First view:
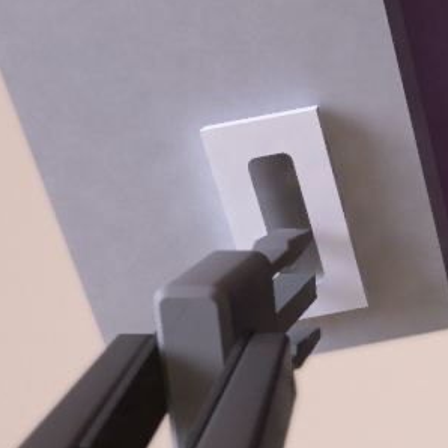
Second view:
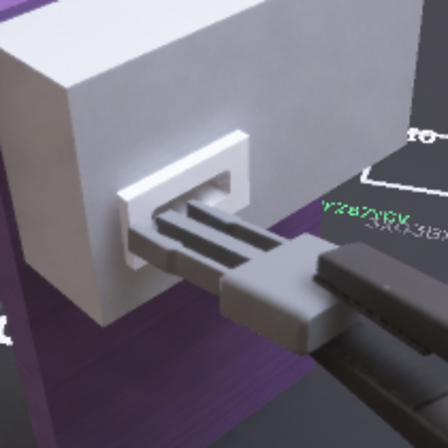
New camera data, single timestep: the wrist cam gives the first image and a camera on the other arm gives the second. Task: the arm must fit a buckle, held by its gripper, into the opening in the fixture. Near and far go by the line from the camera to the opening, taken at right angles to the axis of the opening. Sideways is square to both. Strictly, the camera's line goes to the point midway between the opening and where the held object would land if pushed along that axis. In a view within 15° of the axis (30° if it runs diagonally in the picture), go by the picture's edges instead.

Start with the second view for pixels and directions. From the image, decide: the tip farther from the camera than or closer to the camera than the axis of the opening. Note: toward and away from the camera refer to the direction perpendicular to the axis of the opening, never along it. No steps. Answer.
Closer
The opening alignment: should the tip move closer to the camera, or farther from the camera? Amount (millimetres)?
Farther, 6 mm
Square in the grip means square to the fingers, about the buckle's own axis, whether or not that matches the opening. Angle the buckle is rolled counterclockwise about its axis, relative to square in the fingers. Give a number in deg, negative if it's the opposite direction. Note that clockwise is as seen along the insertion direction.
0
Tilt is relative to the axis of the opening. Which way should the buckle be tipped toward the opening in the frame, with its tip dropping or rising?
rising
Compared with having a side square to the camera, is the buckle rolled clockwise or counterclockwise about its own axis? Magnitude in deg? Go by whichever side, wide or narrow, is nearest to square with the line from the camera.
Counterclockwise, 36°
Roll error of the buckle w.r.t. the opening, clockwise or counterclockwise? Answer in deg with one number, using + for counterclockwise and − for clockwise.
-10
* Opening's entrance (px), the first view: (287,222)
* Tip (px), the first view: (299,284)
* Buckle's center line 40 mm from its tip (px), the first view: (198,386)
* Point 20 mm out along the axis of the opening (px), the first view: (262,268)
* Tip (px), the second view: (161,224)
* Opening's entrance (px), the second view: (192,202)
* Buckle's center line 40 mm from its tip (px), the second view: (347,311)
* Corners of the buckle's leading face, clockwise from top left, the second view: (127,226), (193,198), (193,223), (128,252)
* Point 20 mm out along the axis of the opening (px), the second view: (270,253)
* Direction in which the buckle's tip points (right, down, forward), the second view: [-0.70, -0.34, 0.63]
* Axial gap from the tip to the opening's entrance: 2 mm
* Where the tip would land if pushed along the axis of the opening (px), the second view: (155,220)
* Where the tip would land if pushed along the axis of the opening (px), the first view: (300,281)
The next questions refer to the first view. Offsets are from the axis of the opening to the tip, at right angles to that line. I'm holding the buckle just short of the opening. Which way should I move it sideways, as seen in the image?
Left.
